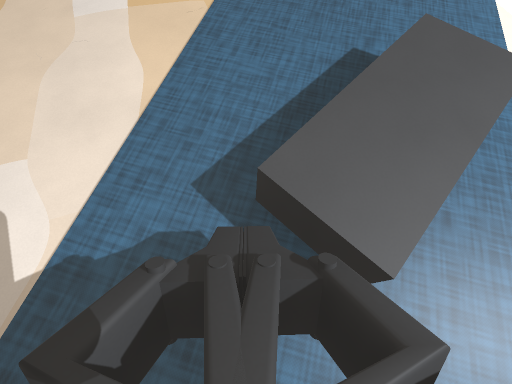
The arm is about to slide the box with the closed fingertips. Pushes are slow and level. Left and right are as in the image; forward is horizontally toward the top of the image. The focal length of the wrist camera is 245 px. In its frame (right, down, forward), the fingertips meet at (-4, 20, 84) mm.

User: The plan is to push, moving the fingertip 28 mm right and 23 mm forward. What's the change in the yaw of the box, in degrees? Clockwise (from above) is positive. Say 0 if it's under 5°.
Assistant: 0

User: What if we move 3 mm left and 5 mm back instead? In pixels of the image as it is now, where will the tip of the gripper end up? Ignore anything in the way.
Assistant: (234, 265)

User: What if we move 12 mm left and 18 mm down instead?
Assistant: (215, 259)

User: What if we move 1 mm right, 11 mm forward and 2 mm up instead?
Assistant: (247, 217)
